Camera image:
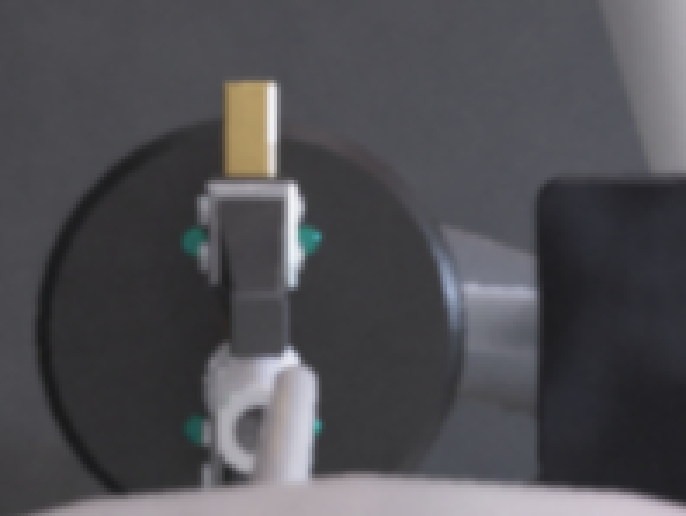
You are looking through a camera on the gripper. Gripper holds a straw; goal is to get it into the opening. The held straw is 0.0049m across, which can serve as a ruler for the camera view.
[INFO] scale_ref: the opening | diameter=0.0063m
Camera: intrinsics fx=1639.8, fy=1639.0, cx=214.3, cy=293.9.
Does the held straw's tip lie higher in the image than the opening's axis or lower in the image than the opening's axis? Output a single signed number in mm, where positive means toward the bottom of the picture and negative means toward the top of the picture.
-7.1

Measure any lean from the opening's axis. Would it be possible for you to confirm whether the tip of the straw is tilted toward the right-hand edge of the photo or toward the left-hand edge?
It is tilted toward the right-hand edge.

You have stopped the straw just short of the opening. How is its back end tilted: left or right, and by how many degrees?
Left, 4°

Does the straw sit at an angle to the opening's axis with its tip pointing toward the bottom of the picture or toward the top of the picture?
Up
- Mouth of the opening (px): (259, 431)
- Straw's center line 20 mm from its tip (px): (288, 419)
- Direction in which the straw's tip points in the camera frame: [0.07, -0.11, 0.99]
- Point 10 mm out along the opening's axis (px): (260, 446)
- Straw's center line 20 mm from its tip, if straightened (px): (301, 414)
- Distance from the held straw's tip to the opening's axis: 8.0 mm
